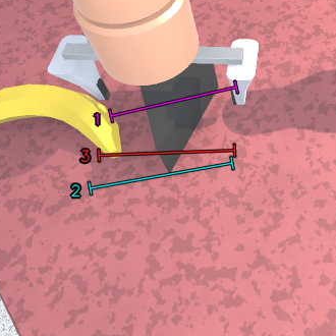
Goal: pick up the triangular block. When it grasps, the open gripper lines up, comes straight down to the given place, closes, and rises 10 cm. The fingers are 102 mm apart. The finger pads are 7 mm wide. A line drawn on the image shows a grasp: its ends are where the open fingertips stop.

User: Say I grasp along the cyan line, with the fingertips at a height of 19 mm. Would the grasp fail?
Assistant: Yes
